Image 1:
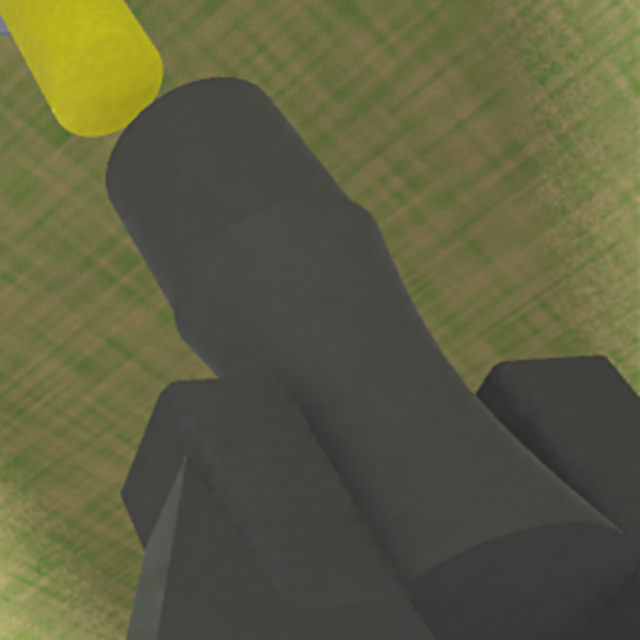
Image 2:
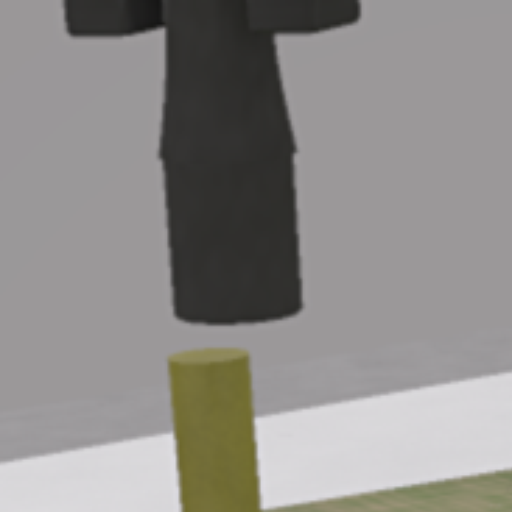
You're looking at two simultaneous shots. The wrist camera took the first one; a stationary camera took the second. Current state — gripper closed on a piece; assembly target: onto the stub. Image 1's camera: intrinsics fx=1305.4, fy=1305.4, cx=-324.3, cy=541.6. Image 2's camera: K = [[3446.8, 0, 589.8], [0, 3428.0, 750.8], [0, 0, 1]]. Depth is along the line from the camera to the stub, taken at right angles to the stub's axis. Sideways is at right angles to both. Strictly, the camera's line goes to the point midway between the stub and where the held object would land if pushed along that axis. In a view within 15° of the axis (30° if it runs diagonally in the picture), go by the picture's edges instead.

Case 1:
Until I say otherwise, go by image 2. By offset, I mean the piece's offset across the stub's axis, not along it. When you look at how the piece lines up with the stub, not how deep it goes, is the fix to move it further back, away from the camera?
Yes
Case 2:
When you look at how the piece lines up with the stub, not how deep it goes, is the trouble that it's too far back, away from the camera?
No
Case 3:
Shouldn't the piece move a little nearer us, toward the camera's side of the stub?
No
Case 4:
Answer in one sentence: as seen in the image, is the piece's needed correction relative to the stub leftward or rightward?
Its needed correction is leftward.
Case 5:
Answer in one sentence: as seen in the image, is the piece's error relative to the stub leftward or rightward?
Its error is rightward.
